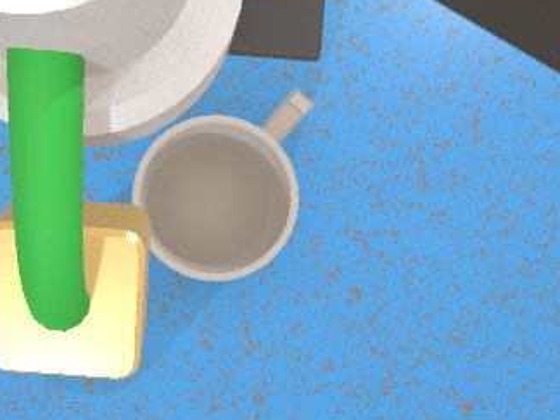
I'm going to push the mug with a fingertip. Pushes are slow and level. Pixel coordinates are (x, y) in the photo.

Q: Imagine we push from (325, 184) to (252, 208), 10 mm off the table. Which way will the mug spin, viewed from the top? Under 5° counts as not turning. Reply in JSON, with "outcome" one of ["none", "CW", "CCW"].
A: {"outcome": "CW"}

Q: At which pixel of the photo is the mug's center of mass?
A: (218, 192)
